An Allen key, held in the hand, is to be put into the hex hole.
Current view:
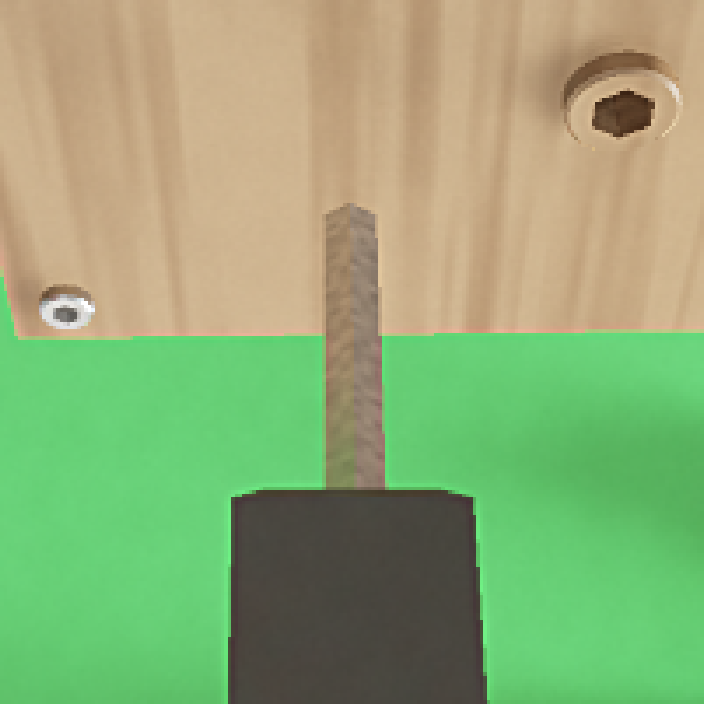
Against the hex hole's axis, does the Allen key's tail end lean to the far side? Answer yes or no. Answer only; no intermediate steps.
no
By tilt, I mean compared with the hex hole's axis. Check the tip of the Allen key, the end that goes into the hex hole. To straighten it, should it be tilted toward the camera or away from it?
Toward the camera
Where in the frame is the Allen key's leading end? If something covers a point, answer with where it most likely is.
[349, 224]
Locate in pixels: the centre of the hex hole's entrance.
[623, 114]
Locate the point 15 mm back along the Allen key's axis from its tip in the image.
[352, 347]
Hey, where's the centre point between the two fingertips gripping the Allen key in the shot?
[346, 605]
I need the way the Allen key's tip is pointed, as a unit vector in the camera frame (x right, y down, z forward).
[0.01, -0.69, 0.73]
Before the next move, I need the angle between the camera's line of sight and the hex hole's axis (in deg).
46
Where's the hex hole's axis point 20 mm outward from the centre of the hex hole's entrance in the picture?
[650, 304]
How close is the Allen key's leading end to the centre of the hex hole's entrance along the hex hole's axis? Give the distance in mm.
9.6 mm
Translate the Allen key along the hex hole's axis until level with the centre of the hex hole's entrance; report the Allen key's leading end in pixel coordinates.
[348, 137]
